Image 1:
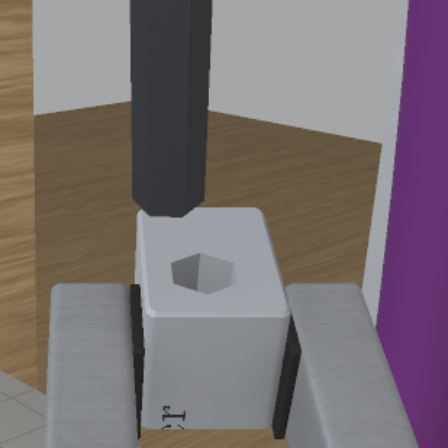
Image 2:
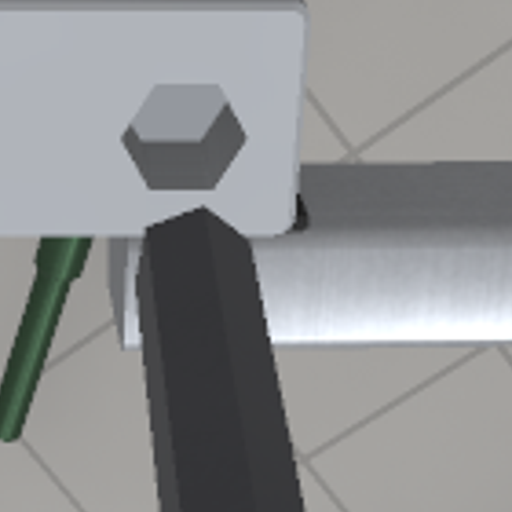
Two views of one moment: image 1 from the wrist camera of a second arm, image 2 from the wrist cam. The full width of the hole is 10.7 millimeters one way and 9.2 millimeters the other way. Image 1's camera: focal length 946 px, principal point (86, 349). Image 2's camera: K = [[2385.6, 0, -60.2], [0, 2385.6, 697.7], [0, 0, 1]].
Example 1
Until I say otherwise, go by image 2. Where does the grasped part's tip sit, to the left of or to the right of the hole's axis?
Left
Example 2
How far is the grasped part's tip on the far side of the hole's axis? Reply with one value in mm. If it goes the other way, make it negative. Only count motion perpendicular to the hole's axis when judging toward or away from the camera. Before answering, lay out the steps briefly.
Image 2: tip at (191, 258), hole at (184, 138)
Image 1: tip at (168, 203), hole at (203, 273)
Let g be the gap along the axis, d the offset away from image 2's camera, and s the offset to the right in image 2
s ≈ -1.4 mm
In image 2 it looks 9.4 mm out along the axis: 0.36 g + 0.93 d + 0.01 s = 9.4
In image 1 it looks 9.1 mm out along the axis: 0.83 g - 0.22 d - 0.52 s = 9.1
Solving: g = 11.6 mm, d = 5.6 mm
Answer: +5.6
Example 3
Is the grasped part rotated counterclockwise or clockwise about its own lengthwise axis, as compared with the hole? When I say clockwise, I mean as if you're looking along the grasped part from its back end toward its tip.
Counterclockwise
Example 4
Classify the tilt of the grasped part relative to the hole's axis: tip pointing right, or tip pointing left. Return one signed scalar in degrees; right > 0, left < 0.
+1
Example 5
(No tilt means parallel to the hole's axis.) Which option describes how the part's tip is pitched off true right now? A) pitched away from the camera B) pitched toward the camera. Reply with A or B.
B
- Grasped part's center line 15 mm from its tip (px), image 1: (169, 100)
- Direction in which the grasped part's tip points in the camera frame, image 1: [0.04, 0.78, 0.62]
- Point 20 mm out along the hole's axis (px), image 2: (204, 231)
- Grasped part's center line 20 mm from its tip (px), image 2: (209, 376)
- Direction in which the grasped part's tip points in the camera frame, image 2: [0.02, -0.59, 0.81]
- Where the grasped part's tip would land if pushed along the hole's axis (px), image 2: (180, 204)
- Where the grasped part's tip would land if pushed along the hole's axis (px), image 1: (163, 273)
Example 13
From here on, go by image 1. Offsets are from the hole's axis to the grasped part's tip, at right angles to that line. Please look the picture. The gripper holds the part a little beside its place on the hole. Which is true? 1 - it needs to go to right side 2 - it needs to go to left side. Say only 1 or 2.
1
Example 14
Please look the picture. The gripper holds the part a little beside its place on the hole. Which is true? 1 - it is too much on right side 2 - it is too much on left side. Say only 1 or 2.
2
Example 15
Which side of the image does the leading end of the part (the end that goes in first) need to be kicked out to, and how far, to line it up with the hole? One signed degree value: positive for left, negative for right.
2°
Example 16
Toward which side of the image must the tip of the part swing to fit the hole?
Left
